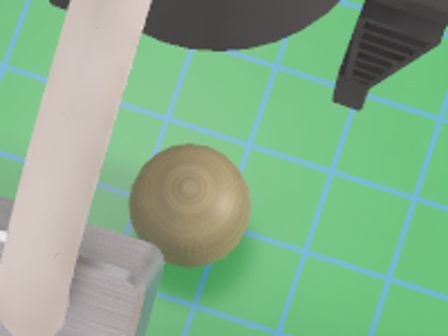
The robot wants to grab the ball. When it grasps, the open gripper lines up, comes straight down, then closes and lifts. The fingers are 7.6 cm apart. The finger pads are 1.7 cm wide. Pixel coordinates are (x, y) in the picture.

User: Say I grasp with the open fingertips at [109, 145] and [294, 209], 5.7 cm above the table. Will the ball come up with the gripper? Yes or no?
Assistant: No
